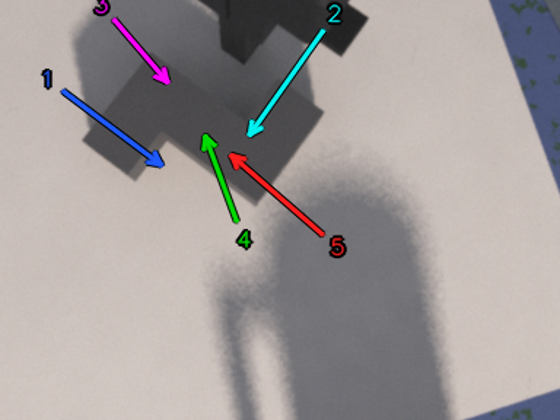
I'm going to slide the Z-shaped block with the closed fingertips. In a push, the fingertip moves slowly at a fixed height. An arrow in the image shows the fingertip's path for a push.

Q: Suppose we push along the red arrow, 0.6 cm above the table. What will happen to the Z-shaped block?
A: It slides along with almost no turn.
